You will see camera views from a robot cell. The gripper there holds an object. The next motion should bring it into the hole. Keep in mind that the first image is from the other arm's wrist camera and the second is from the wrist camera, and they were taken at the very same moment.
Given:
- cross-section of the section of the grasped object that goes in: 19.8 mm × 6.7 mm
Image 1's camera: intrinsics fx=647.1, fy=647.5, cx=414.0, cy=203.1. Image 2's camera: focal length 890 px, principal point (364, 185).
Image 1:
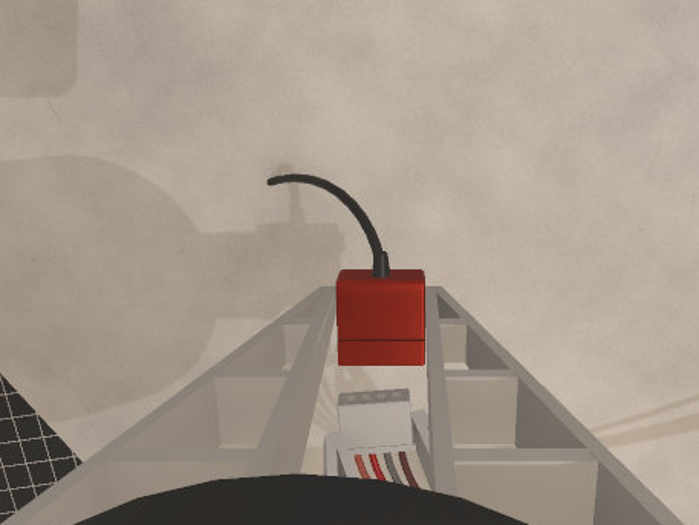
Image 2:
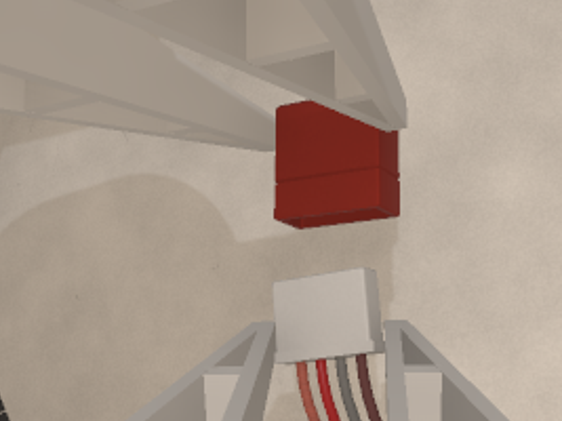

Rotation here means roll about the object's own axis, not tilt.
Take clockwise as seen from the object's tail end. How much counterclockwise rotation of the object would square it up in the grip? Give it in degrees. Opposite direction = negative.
-24
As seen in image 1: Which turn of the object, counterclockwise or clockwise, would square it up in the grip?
Counterclockwise
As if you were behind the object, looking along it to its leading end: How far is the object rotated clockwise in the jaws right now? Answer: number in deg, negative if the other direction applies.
-24
